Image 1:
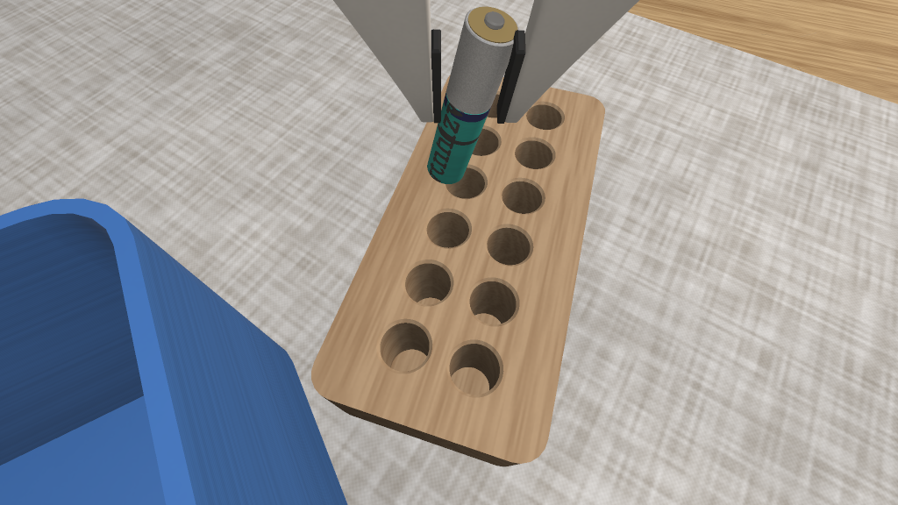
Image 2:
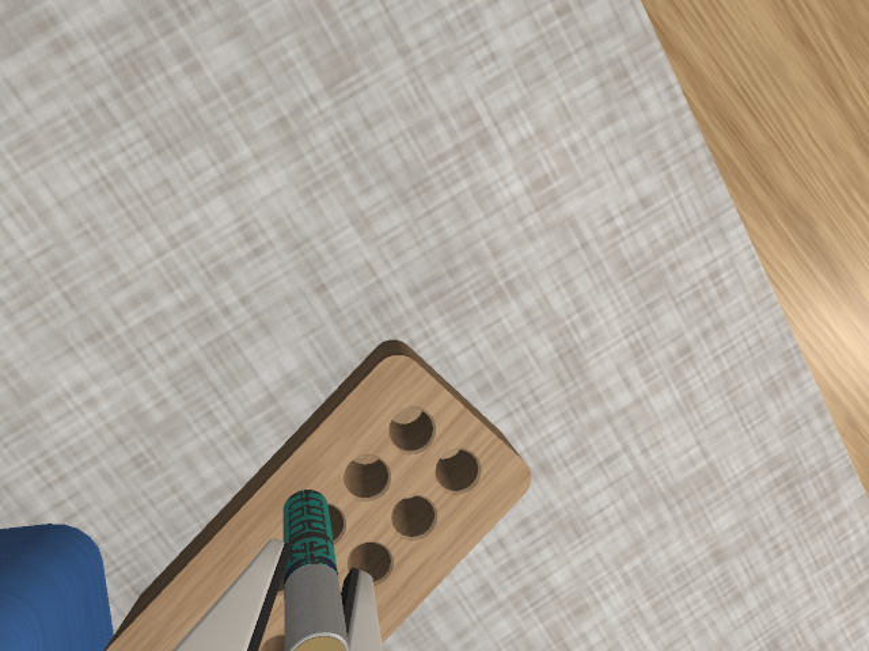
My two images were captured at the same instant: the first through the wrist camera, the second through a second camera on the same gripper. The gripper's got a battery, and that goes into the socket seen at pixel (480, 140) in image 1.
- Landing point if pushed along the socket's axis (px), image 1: (445, 171)
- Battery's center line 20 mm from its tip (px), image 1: (462, 117)
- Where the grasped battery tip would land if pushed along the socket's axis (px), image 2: (306, 505)
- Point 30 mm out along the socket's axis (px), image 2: (366, 541)
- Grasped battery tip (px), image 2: (305, 507)
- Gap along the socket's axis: 1.1 mm
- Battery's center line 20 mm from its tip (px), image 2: (310, 563)
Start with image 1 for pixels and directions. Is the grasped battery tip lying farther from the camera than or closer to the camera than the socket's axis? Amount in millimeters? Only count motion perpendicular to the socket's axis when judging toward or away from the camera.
12.8 mm closer
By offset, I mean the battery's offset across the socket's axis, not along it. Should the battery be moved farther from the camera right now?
Yes
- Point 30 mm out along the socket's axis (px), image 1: (491, 45)
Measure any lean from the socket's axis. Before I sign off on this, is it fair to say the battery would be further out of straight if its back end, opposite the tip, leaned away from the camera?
No
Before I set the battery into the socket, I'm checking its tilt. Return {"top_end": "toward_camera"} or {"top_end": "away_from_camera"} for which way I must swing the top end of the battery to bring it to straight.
{"top_end": "away_from_camera"}
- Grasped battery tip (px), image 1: (445, 169)
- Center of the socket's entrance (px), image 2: (366, 478)
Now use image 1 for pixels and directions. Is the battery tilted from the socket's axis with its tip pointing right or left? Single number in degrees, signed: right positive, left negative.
-11.1
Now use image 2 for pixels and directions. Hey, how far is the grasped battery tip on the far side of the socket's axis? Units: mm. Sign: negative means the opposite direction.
+8.1
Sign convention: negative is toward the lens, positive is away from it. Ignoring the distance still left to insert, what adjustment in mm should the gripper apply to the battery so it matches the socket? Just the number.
-8.1
